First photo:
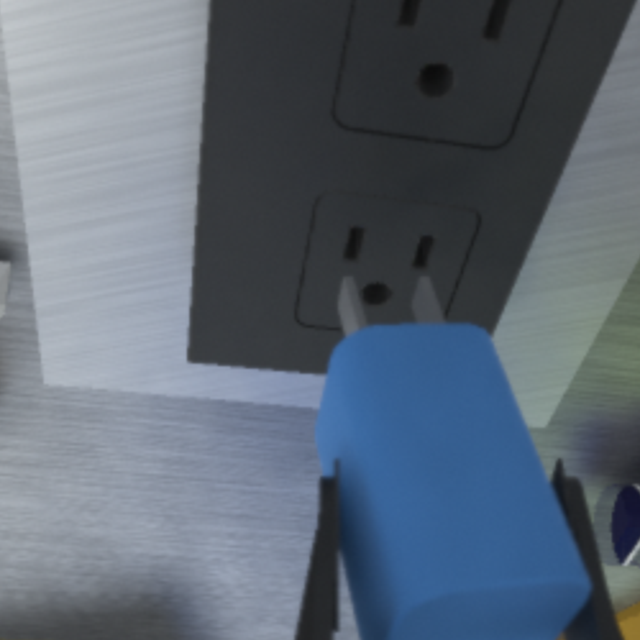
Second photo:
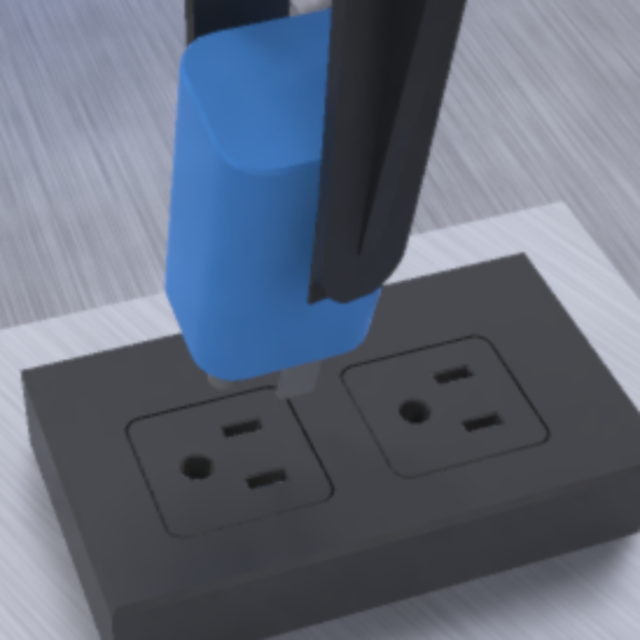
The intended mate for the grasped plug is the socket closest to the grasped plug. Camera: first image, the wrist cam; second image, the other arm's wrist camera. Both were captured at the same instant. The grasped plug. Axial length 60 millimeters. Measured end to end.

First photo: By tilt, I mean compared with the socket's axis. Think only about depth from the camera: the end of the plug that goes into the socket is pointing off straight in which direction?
Toward the camera
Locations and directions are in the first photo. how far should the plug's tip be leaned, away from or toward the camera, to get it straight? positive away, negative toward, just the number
+3°
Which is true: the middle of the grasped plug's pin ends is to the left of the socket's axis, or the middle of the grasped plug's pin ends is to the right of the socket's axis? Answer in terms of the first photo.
Left
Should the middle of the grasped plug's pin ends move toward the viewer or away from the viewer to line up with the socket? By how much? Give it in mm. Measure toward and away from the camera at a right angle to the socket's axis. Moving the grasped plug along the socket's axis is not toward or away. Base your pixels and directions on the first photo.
Away, 5.9 mm
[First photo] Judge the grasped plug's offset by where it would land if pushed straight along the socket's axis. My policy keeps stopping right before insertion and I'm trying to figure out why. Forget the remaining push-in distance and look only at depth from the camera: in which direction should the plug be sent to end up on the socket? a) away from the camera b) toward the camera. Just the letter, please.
a
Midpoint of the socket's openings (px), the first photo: [383, 271]
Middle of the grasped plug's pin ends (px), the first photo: [376, 312]
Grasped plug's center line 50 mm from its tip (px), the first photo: [455, 573]
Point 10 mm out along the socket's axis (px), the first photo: [387, 308]
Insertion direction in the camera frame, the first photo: [-0.04, -0.78, 0.62]
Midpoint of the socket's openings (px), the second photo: [228, 459]
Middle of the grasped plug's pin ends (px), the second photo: [253, 371]
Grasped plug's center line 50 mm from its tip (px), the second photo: [295, 146]
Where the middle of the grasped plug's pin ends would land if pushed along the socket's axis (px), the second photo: [247, 438]
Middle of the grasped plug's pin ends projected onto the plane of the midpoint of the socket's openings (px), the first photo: [369, 247]
